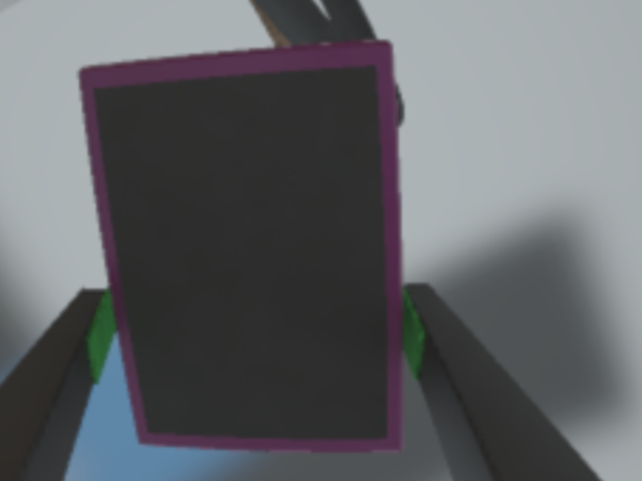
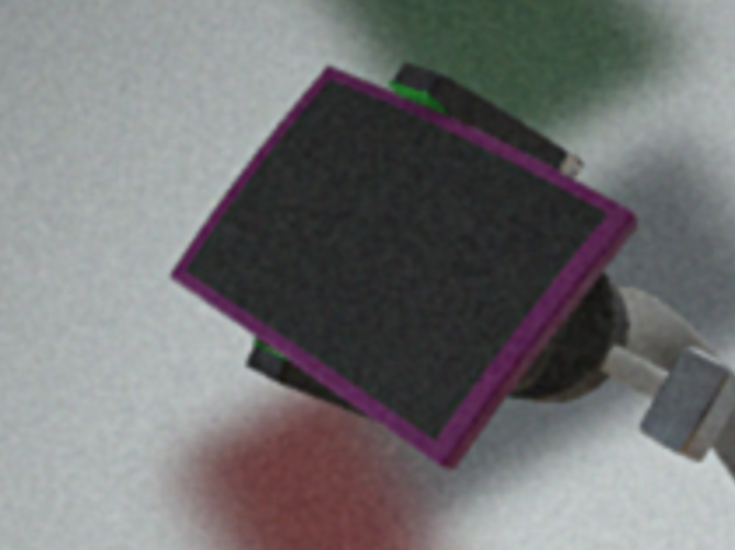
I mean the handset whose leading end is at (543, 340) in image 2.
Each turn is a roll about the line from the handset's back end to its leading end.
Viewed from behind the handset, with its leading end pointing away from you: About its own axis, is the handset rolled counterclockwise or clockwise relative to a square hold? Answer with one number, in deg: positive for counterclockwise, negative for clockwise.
10
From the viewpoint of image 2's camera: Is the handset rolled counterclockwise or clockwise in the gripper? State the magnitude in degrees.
Clockwise, 10 degrees
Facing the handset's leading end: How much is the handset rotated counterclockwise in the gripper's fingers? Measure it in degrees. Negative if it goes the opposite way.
-10
